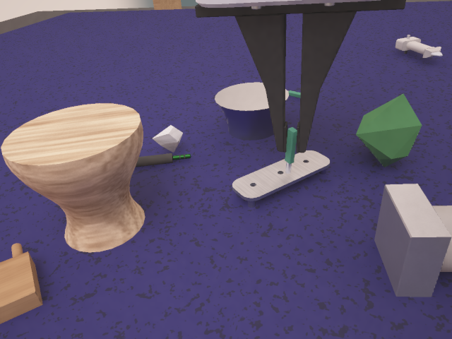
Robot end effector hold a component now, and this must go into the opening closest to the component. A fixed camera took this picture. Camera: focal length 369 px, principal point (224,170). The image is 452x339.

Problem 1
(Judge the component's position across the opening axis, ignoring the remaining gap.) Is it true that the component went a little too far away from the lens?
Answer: No
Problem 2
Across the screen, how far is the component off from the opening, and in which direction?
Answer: 4.9 mm to the right
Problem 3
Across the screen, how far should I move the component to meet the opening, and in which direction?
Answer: 4.9 mm to the left
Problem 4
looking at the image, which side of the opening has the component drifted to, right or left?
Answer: right
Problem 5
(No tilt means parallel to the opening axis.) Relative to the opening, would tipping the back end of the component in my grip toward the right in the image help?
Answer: No
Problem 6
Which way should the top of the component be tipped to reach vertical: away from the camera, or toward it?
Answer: away
